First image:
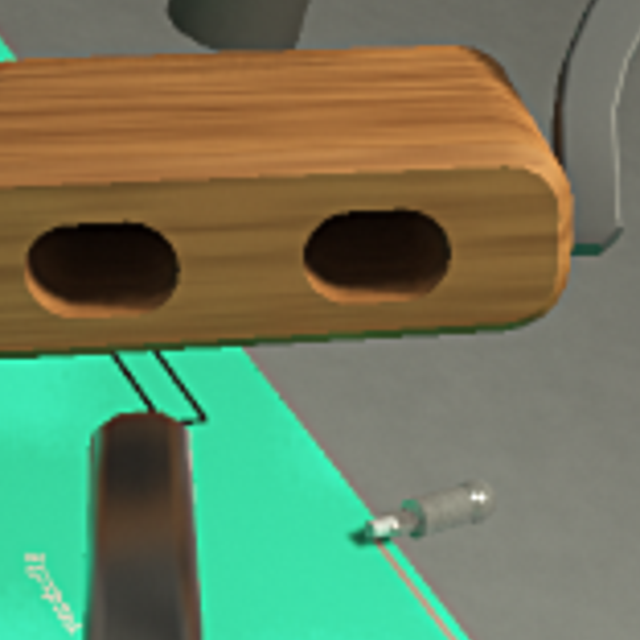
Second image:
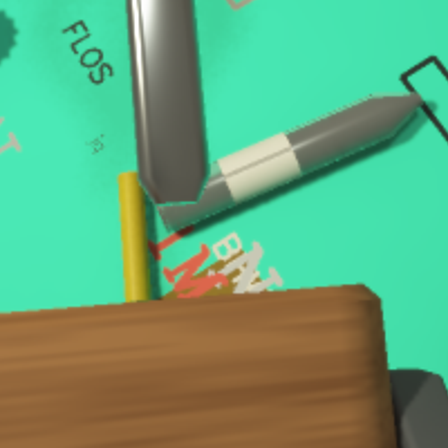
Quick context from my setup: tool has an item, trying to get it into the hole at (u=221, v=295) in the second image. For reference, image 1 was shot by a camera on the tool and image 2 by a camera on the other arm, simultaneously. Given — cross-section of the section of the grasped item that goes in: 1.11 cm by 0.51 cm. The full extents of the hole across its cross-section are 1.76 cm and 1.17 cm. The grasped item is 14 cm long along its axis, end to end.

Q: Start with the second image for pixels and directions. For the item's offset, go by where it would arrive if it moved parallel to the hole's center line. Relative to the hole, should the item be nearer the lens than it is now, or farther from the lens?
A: Nearer
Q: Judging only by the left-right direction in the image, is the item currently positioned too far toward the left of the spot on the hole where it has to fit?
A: Yes
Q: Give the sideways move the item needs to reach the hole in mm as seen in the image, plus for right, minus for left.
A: +6 mm
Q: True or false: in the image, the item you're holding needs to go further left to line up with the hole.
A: False
